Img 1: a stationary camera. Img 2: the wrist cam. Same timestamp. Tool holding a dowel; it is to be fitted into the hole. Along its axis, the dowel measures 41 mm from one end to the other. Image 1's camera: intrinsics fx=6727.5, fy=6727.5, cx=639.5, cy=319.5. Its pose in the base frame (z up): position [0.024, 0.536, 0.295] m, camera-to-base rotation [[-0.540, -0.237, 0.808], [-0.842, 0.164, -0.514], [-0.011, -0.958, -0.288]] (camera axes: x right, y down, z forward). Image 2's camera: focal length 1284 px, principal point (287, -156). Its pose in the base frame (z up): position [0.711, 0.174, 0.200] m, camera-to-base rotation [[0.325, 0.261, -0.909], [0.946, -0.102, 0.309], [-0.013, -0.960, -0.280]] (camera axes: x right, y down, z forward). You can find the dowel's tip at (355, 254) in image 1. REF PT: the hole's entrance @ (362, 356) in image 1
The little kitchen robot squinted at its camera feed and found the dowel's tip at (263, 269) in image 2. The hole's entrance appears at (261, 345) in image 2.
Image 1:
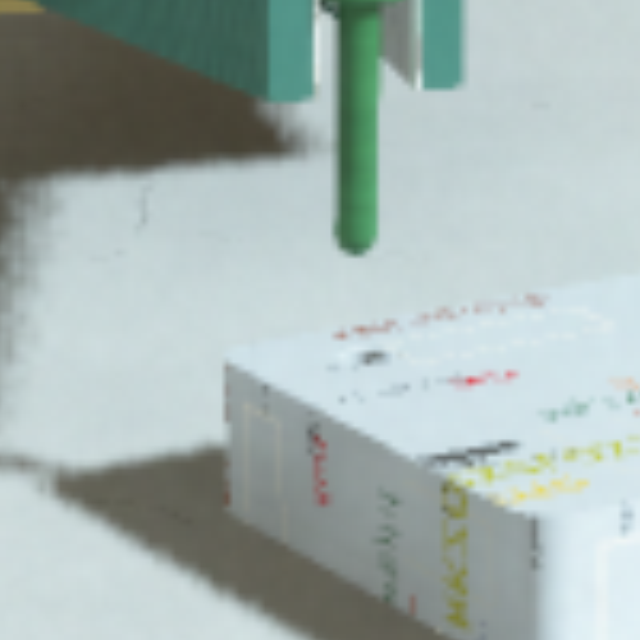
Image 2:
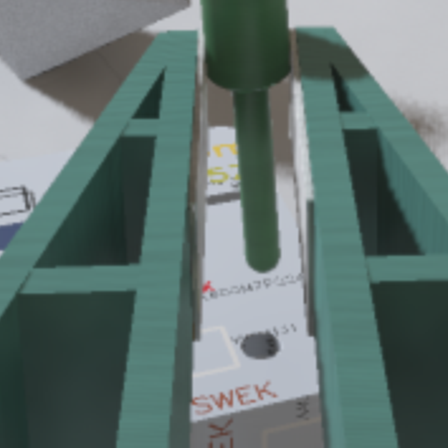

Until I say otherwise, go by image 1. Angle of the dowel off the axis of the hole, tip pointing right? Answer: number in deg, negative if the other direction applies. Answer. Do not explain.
-2
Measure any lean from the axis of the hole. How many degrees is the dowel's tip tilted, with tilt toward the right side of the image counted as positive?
-2°
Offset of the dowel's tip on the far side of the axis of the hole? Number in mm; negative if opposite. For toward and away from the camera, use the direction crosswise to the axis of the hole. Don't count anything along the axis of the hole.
-0.2
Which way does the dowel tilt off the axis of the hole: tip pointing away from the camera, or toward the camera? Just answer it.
toward
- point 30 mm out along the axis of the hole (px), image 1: (355, 66)
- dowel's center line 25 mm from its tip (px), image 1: (358, 9)
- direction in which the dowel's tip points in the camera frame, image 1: [-0.02, 0.97, 0.25]
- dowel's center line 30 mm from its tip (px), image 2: (247, 43)
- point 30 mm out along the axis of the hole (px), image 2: (256, 124)
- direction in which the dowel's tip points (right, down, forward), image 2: [0.06, 0.95, 0.31]
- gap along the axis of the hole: 10.7 mm
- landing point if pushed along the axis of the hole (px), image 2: (265, 345)
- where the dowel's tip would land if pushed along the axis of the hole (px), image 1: (357, 357)
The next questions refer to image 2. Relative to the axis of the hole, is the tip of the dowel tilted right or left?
right
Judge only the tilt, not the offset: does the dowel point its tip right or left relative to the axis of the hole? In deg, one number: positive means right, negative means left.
+3
